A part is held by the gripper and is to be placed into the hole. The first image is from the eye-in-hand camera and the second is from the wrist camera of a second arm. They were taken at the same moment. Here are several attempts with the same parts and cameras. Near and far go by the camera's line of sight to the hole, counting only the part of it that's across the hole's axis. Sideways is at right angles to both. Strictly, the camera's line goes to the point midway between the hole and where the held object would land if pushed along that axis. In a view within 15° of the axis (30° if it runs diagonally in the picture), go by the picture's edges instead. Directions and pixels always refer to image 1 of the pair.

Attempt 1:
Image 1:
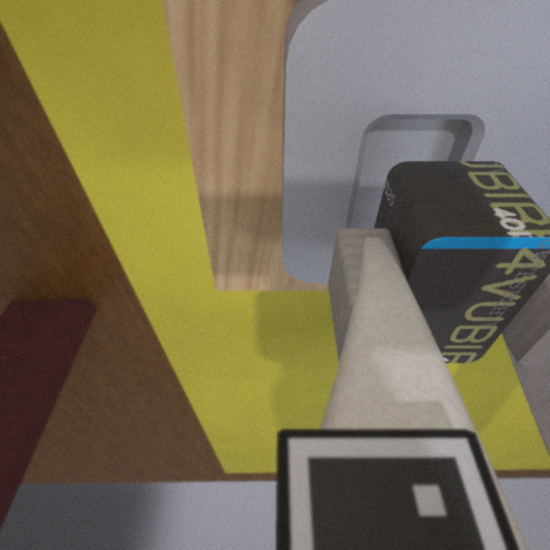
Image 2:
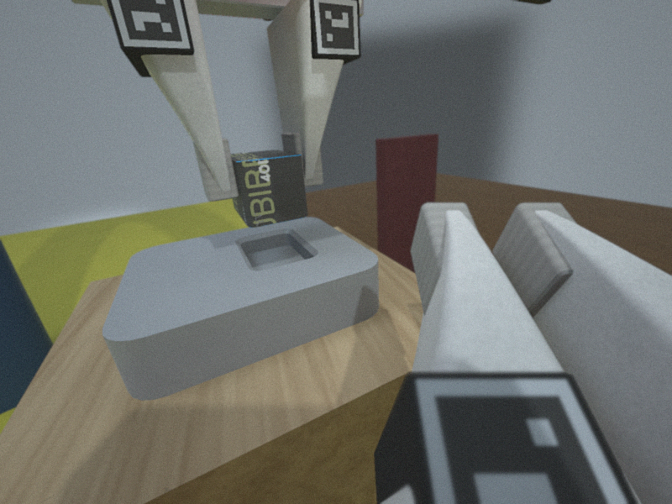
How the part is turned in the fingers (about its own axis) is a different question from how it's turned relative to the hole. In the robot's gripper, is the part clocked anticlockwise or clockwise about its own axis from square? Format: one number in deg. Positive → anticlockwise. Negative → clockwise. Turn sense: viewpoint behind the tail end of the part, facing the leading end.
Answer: 0.0
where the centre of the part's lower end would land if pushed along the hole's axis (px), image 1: (404, 195)

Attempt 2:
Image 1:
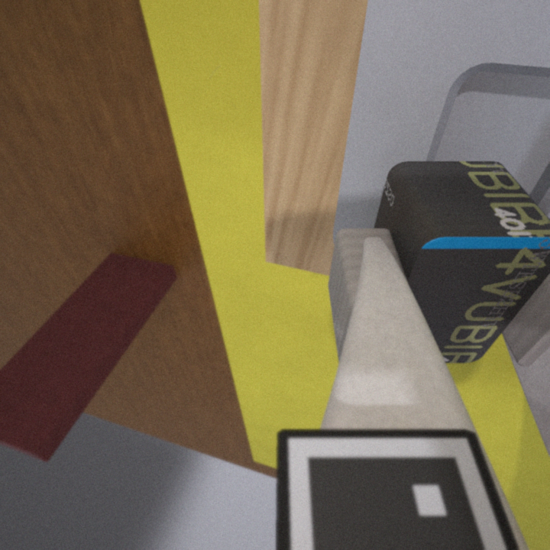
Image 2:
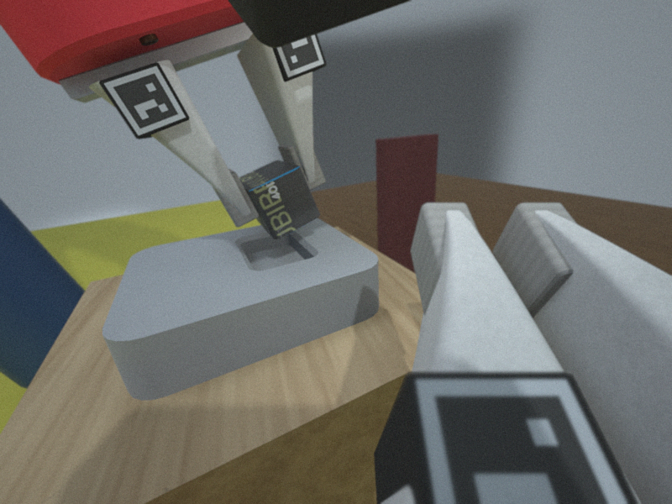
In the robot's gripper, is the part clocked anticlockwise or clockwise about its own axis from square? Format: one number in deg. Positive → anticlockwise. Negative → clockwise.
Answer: 0.0
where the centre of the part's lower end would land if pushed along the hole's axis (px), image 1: (422, 215)
